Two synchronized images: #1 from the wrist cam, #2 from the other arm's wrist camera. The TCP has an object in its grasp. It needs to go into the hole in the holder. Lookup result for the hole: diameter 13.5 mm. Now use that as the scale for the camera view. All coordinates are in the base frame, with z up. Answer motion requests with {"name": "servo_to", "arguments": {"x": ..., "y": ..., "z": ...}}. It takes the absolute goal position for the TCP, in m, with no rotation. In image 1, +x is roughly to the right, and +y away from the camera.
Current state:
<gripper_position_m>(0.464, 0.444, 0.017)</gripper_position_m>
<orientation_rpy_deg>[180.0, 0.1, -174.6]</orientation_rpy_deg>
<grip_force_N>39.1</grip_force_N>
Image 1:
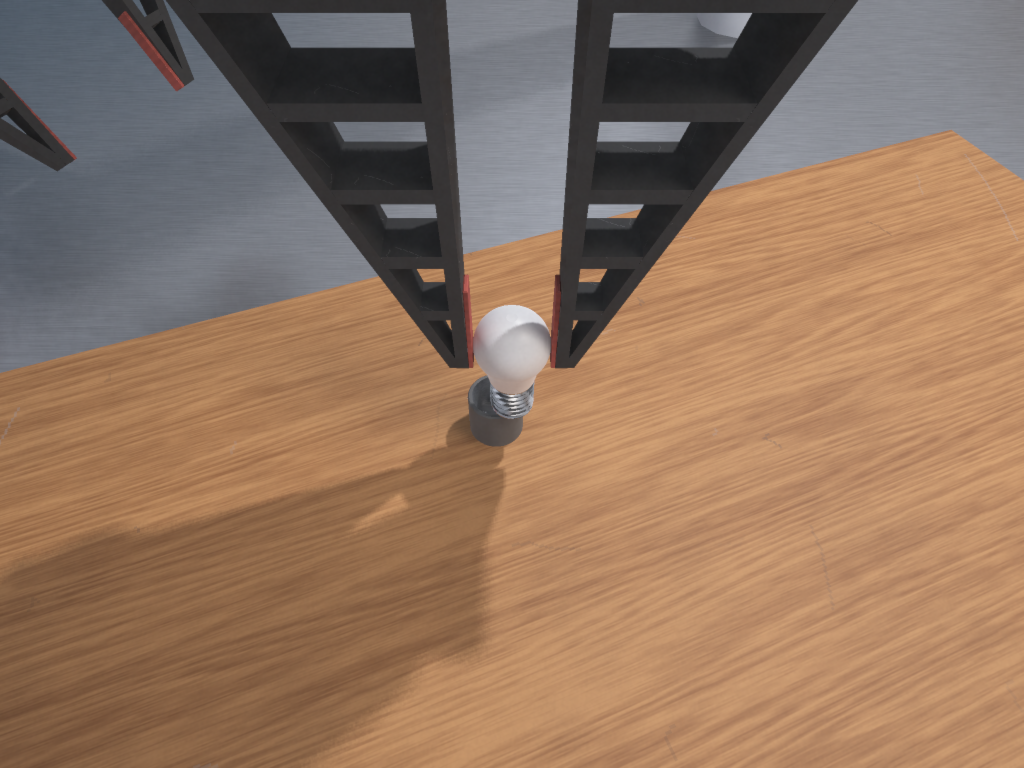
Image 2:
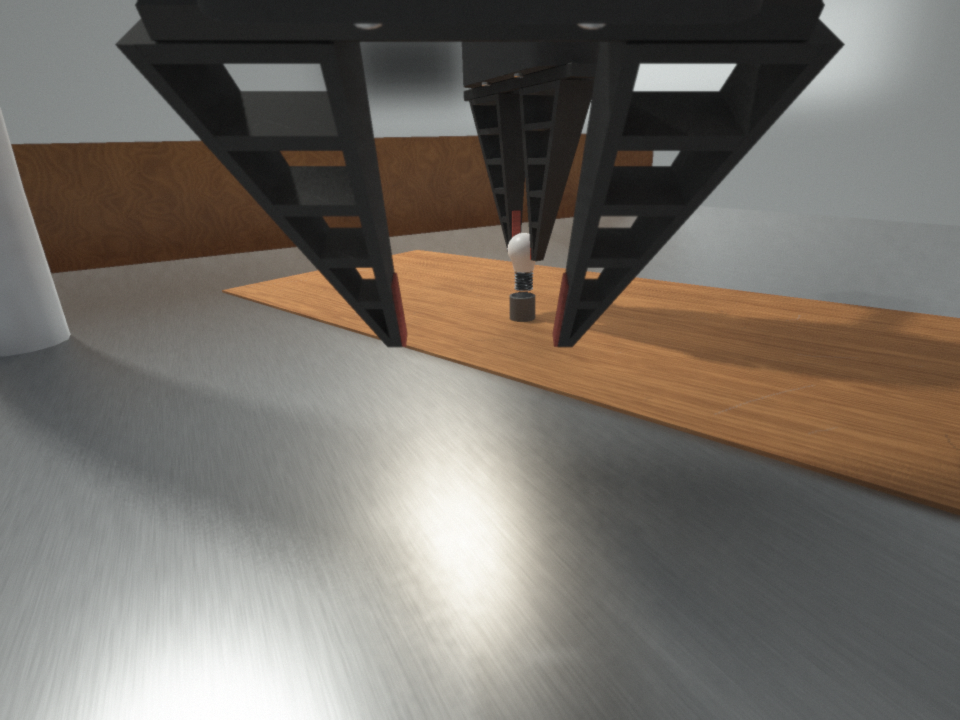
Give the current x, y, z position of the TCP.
(0.464, 0.444, 0.017)
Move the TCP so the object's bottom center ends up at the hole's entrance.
{"name": "servo_to", "arguments": {"x": 0.459, "y": 0.448, "z": 0.015}}
